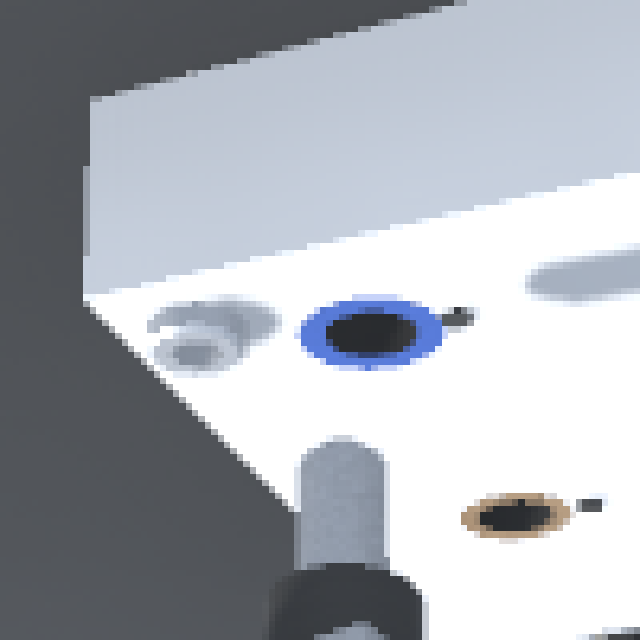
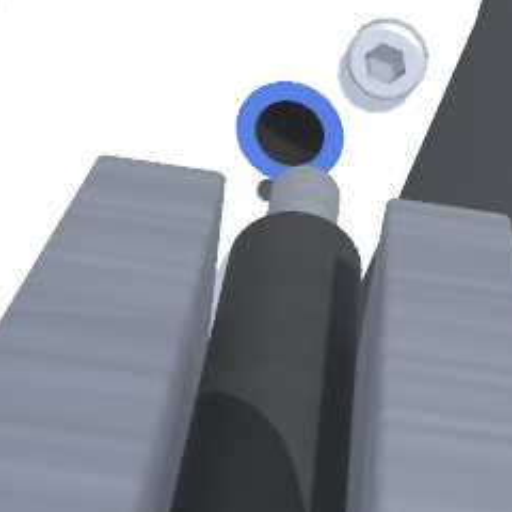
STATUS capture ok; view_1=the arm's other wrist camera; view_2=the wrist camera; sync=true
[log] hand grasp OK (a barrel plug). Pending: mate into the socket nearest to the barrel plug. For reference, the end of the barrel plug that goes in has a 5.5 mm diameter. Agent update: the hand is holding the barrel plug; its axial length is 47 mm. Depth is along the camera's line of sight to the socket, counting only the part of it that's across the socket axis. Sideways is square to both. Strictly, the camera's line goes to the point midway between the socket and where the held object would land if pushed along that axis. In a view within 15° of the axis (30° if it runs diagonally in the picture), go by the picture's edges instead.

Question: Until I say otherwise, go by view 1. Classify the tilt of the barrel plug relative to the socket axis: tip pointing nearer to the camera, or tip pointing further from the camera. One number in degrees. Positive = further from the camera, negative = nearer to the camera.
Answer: 9

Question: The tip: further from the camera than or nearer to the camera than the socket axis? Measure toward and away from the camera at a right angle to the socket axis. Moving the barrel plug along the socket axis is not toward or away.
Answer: Nearer

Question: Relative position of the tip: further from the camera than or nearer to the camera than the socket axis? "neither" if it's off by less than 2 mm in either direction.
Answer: Nearer

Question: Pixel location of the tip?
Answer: [342, 456]

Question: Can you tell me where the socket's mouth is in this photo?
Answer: [371, 334]

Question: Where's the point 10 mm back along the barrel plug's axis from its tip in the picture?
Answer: [343, 592]

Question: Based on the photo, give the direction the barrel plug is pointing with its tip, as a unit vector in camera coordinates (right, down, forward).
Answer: [0.00, -0.80, 0.59]

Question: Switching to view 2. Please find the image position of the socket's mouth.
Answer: [289, 133]

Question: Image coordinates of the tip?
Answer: [306, 190]

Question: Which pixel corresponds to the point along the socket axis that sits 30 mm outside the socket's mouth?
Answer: [190, 305]

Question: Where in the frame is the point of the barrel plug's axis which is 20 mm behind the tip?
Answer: [283, 344]

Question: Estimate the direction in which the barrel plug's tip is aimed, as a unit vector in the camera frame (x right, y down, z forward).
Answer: [0.01, -0.54, 0.84]

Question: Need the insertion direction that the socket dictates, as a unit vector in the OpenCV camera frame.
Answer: [0.14, -0.45, 0.88]

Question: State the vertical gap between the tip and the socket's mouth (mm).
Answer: 10

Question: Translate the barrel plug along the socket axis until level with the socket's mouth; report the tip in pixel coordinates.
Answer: [331, 140]

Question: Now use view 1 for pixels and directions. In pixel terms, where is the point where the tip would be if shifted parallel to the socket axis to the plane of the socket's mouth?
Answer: [338, 312]
